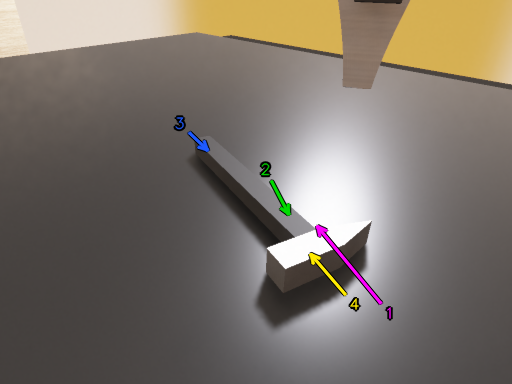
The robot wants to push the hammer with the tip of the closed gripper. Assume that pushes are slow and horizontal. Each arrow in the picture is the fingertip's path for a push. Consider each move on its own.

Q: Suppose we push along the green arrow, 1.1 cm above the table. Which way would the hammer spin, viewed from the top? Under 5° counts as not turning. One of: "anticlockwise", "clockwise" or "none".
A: anticlockwise

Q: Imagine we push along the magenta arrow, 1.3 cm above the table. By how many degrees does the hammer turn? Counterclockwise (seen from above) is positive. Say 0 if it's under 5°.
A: 32

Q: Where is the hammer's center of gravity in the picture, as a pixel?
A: (303, 241)
